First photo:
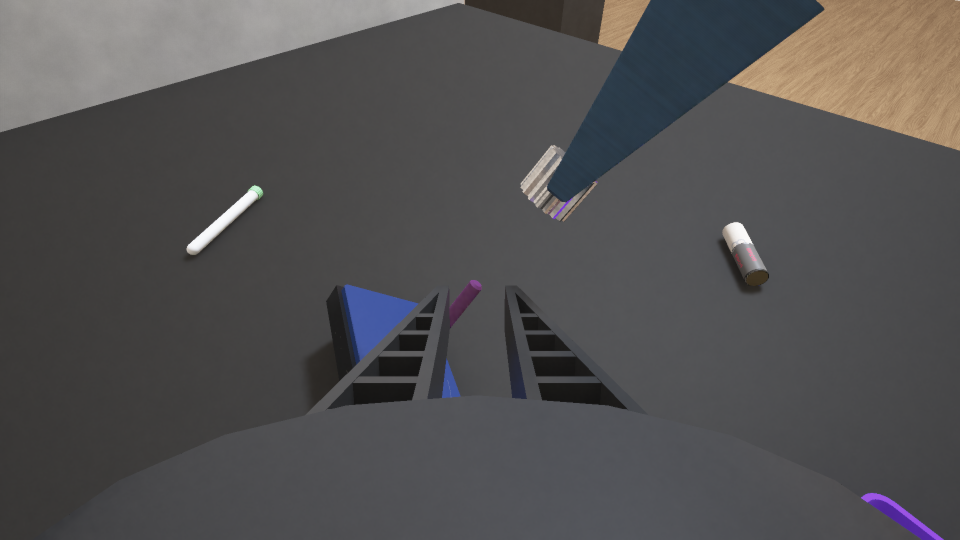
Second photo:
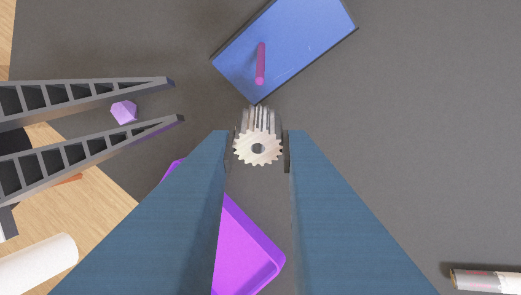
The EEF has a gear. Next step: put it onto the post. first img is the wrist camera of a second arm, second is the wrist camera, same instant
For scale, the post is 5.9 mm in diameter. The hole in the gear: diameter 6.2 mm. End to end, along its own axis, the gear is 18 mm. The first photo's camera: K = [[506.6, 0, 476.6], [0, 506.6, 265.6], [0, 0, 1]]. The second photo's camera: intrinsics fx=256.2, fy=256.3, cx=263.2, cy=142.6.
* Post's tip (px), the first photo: (477, 283)
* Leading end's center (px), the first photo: (542, 202)
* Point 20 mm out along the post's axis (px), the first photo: (506, 247)
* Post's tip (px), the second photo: (259, 82)
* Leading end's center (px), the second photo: (259, 122)
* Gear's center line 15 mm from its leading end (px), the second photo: (258, 143)
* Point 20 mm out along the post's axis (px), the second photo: (258, 98)
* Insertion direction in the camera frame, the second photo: [0.02, -0.64, 0.77]
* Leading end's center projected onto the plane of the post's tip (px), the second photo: (261, 82)
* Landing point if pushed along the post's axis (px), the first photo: (478, 282)
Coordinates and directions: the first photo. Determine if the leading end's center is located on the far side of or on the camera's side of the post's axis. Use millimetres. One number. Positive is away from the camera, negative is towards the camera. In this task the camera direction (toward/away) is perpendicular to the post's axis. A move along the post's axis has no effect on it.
1
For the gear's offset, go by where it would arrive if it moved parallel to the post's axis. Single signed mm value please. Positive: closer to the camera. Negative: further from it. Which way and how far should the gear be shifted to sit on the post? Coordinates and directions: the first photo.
1
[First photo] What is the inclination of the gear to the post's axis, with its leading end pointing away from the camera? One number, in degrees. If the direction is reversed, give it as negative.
1
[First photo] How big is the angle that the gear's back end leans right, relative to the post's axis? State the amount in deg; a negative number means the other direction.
1
